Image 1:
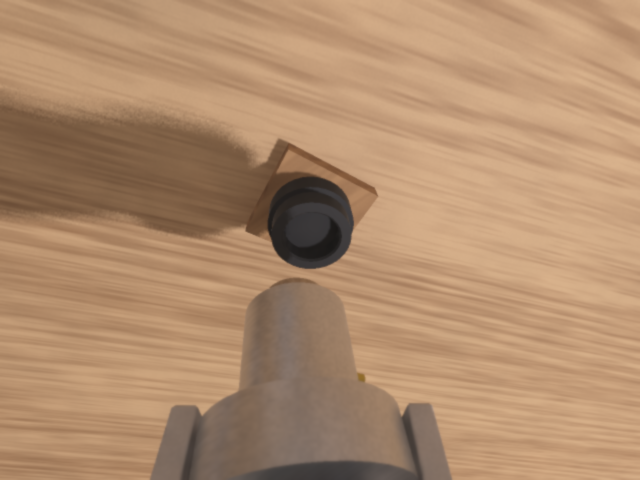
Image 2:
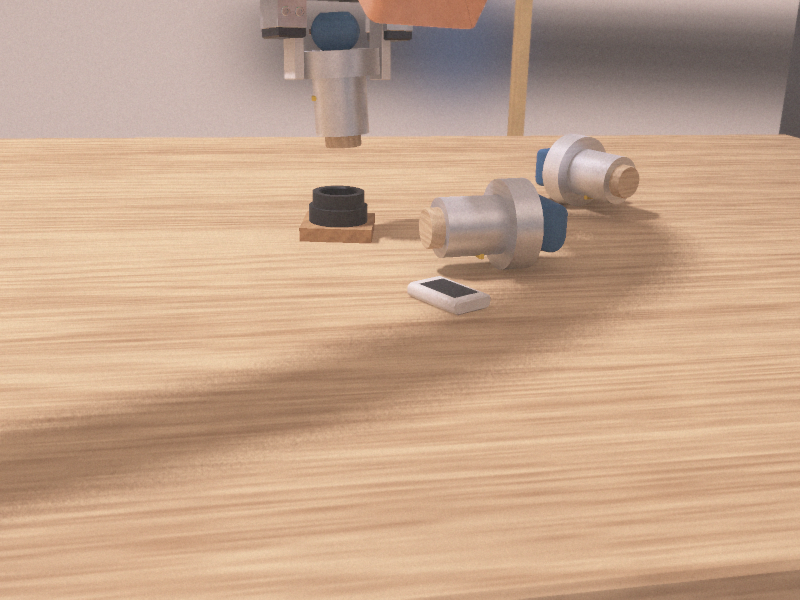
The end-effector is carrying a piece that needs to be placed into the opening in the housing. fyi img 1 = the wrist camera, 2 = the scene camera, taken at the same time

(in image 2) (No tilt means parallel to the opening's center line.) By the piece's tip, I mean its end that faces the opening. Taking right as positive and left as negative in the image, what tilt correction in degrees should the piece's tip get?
-4°
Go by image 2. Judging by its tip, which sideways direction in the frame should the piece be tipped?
Left
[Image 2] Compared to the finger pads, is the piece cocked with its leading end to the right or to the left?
Right
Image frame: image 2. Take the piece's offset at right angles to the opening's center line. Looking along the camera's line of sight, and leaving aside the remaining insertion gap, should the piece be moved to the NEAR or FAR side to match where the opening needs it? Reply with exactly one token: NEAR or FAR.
NEAR
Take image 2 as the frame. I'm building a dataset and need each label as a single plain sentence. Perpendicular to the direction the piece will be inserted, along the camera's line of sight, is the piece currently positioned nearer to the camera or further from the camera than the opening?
It is positioned further from the camera.
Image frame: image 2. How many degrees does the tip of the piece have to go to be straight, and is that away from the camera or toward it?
3°, away from the camera
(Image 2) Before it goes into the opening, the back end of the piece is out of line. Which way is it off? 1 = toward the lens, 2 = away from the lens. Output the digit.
2
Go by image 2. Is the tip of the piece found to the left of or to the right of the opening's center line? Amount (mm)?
Right, 2.9 mm
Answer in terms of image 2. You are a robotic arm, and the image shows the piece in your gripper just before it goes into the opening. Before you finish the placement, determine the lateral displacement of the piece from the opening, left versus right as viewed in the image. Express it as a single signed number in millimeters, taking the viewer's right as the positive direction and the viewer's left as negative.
+2.9 mm
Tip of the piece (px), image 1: (294, 298)
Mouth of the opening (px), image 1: (311, 238)
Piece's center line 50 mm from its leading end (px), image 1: (303, 469)
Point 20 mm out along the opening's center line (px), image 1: (313, 271)
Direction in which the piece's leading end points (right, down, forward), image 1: [-0.10, -0.64, 0.77]
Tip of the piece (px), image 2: (343, 146)
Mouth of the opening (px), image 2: (338, 190)
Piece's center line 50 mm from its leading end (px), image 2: (337, 60)
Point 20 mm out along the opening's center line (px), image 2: (338, 157)
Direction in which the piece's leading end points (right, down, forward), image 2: [0.05, 0.96, 0.27]
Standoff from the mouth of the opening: 25.2 mm
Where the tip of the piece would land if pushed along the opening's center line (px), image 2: (343, 187)
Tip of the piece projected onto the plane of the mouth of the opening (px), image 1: (295, 253)
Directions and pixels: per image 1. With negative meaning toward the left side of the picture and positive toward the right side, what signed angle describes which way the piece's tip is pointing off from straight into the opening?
-3°
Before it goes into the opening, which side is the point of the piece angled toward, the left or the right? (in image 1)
It's angled toward the left.
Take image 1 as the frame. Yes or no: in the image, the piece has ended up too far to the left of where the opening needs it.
Yes
